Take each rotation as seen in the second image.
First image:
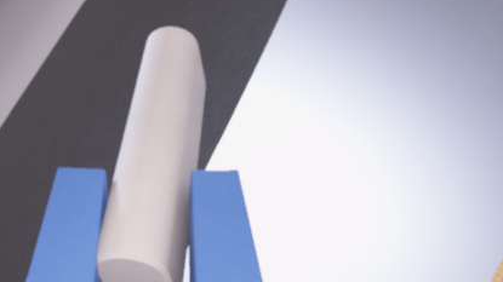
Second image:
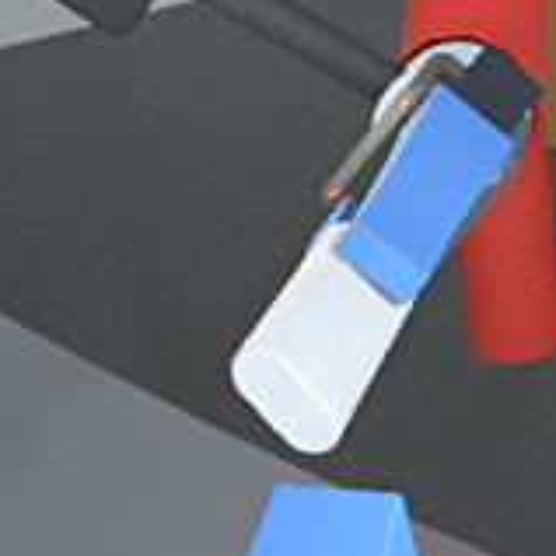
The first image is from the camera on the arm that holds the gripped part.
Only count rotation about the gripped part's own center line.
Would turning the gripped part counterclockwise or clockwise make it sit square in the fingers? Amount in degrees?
11° counterclockwise

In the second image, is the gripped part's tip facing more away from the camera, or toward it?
Toward
